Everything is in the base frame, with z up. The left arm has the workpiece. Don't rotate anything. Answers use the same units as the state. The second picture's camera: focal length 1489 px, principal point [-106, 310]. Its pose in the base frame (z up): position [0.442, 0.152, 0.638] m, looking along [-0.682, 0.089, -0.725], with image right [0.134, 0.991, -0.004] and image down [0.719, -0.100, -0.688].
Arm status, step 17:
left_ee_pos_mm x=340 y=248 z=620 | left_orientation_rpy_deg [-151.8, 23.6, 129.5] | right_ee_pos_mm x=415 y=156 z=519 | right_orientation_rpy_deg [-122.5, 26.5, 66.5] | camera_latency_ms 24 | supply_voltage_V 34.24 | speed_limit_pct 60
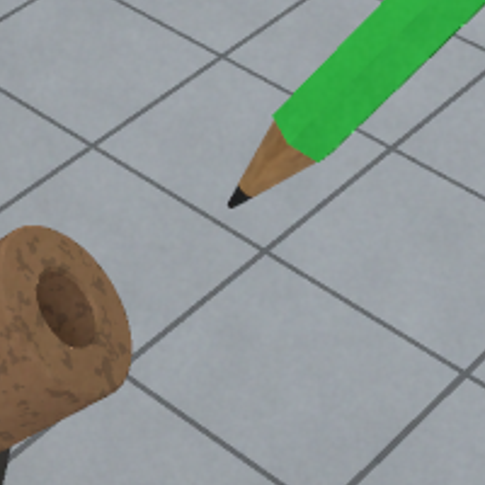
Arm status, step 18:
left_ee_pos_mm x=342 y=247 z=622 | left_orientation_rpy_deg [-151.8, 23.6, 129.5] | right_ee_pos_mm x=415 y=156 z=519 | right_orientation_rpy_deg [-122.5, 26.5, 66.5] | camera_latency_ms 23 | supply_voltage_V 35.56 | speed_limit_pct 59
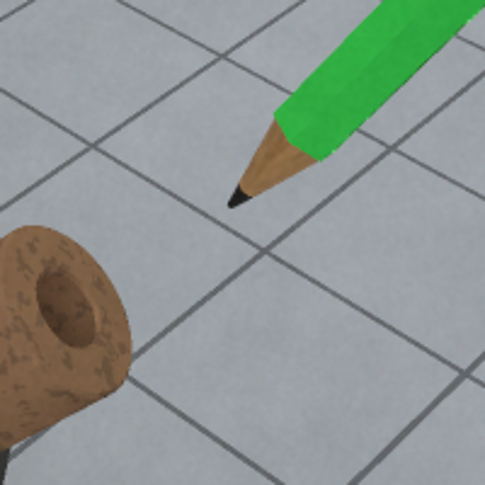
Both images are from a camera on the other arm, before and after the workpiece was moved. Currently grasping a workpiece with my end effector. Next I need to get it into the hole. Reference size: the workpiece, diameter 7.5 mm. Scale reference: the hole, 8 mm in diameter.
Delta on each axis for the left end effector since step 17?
x=2 y=-1 z=2
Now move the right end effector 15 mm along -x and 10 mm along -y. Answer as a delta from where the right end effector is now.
x=-15 y=-10 z=0
